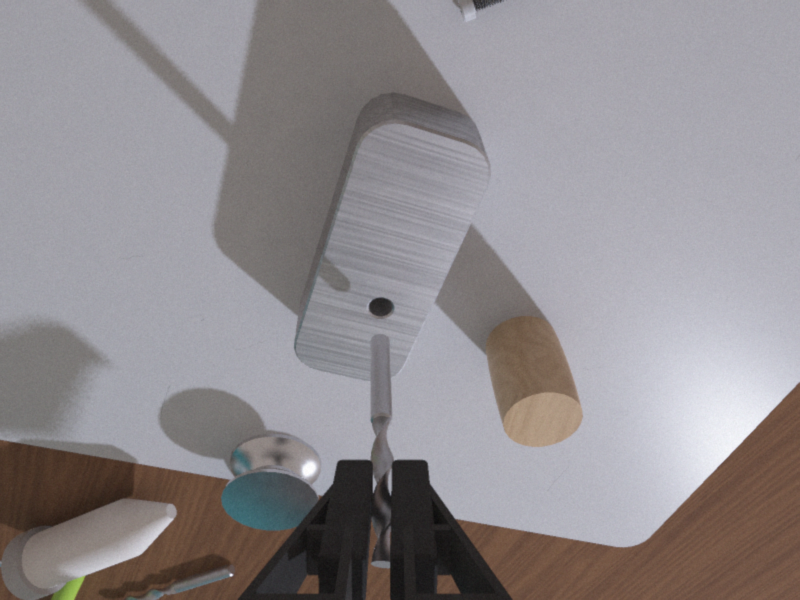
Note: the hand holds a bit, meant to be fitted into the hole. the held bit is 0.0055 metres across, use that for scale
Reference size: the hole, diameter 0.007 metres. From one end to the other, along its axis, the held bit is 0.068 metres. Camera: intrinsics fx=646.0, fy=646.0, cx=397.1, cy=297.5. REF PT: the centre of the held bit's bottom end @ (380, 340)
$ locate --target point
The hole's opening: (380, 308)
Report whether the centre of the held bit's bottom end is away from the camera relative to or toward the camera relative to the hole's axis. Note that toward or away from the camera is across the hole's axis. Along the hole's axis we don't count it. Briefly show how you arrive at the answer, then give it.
Leading end at (380, 340), hole at (380, 308)
Gap along the axis ≈ 8.6 mm
Pushed straight in, it lands at (379, 321)
Its miss has a component of 12.9 px away from the camera
Scale that way ≈ 2.69 px/mm
Offset = 12.9 / 2.69 = 4.8 mm
=> Away
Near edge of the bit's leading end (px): (380, 334)
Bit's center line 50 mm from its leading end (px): (382, 487)
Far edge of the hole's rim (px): (380, 317)
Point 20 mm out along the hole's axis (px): (381, 354)
